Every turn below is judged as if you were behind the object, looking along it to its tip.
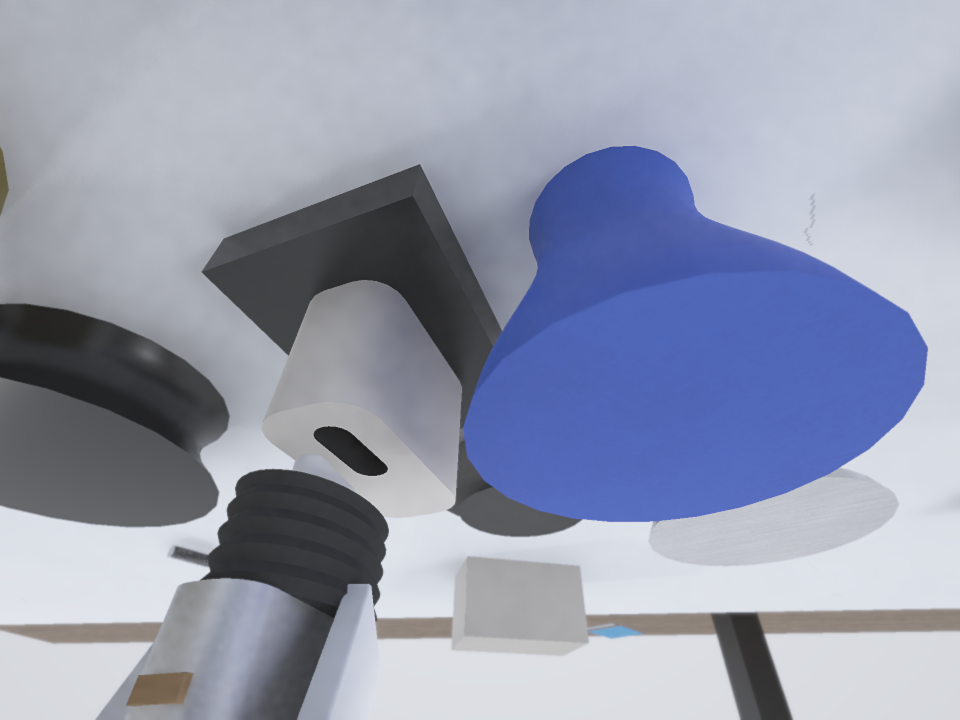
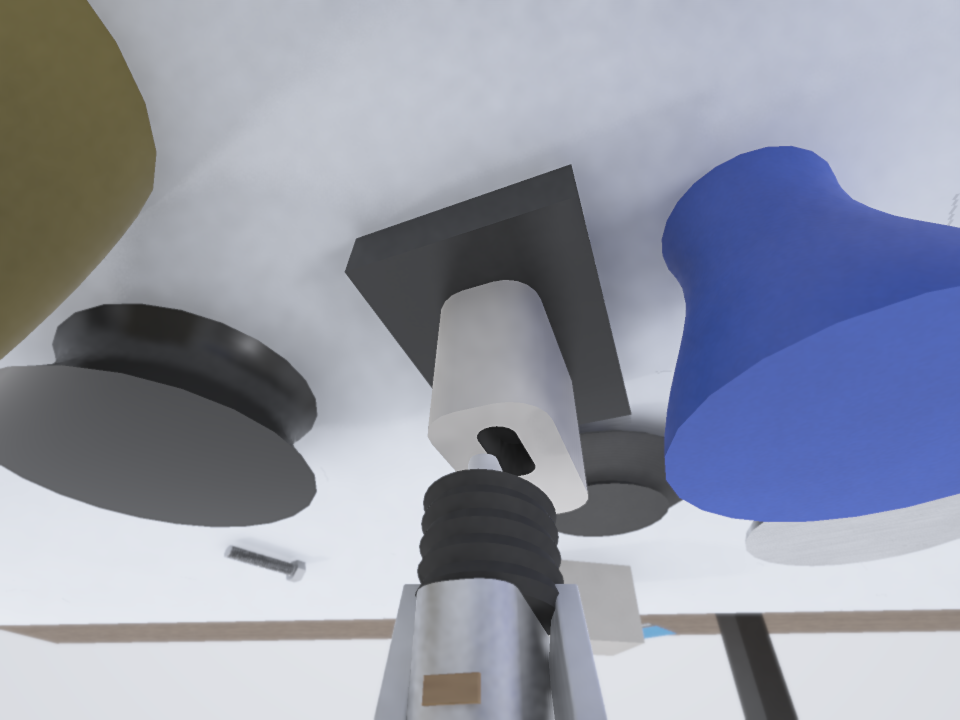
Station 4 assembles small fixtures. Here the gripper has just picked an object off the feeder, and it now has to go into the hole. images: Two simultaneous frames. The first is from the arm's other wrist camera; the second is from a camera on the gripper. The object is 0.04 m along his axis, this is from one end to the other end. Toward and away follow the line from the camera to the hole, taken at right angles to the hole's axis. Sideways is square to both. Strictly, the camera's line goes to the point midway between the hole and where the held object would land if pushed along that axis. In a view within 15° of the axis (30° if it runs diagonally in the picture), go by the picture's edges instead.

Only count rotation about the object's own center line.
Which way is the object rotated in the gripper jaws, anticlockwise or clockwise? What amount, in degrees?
13.6° anticlockwise

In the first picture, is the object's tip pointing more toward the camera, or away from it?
away

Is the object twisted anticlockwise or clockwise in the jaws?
anticlockwise
